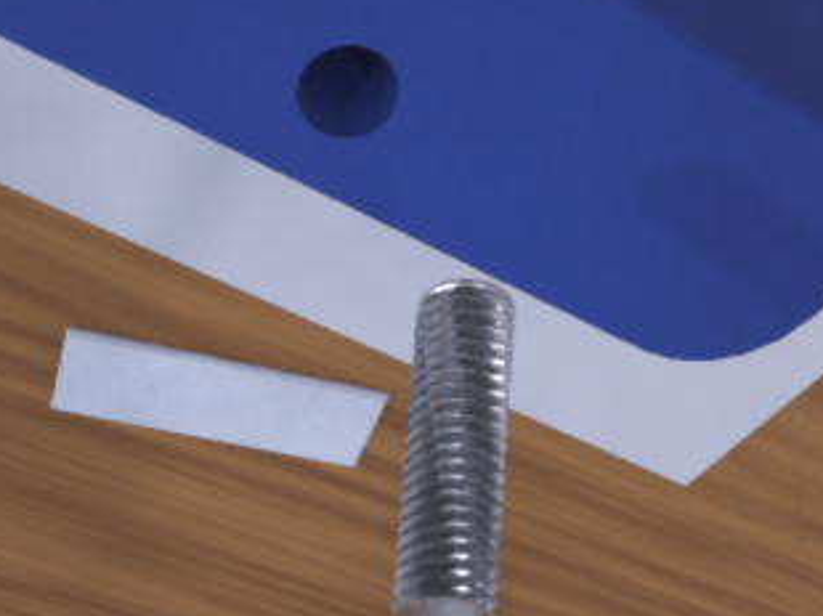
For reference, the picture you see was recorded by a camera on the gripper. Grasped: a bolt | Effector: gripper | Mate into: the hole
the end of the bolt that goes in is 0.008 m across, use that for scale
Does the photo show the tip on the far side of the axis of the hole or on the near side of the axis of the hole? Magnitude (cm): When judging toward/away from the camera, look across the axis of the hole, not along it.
far side, 0.20 cm
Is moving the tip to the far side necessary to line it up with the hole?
no
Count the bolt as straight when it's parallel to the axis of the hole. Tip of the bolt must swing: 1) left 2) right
1
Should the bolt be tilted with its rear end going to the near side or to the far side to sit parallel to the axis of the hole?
near side
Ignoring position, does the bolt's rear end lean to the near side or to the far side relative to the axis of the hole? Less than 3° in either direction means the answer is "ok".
far side
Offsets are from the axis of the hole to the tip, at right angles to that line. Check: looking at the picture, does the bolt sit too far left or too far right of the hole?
Too far right
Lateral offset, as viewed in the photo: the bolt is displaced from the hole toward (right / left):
Right
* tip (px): [466, 306]
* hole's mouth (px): [347, 93]
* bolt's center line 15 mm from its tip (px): [453, 479]
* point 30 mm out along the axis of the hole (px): [356, 349]
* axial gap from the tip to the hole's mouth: 2.45 cm
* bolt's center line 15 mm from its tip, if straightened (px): [478, 451]
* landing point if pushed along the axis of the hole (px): [449, 102]
